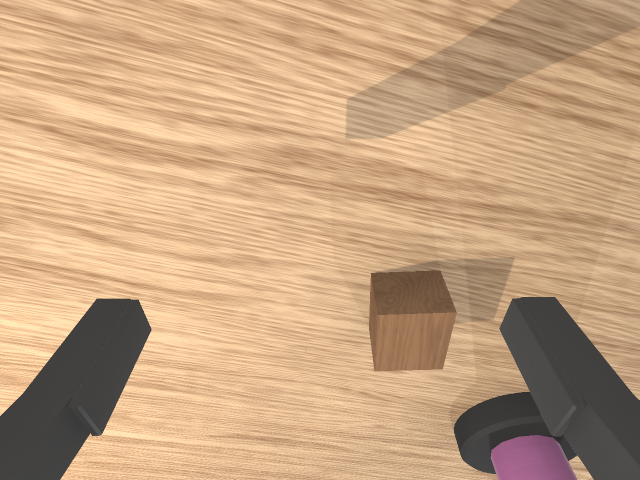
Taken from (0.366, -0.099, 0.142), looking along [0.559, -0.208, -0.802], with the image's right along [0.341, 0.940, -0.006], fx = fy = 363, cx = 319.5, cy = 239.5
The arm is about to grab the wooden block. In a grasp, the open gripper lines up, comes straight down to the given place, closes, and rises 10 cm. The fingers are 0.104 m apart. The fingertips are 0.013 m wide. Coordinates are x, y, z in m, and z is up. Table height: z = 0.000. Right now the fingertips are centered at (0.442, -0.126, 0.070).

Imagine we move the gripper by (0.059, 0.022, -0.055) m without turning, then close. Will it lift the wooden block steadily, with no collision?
Yes.

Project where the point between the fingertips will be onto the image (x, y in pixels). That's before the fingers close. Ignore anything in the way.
(405, 296)

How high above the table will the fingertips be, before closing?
0.016 m

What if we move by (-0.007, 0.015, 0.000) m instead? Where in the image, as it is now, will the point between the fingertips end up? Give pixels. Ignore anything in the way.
(368, 284)

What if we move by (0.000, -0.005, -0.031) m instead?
(310, 252)

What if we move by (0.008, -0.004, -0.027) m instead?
(321, 273)
